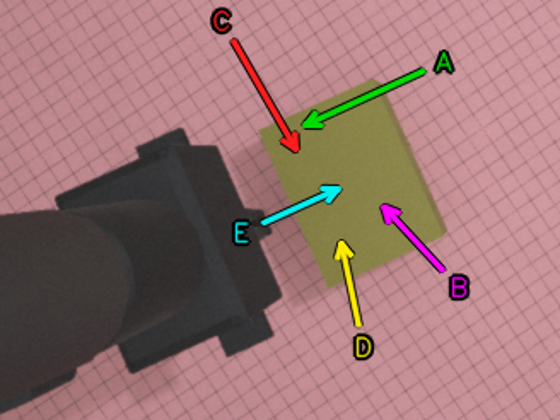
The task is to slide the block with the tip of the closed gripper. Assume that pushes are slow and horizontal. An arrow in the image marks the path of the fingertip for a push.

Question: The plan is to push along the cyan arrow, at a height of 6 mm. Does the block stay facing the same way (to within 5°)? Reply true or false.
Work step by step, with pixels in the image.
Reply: The push goes from (263, 222) to (337, 189).
In the image, it goes mostly right.
The center of mass is at (356, 181).
The push's line passes through the center of mass.
Pushing right, through the center of mass, slides it with almost no turn.
Answer: true
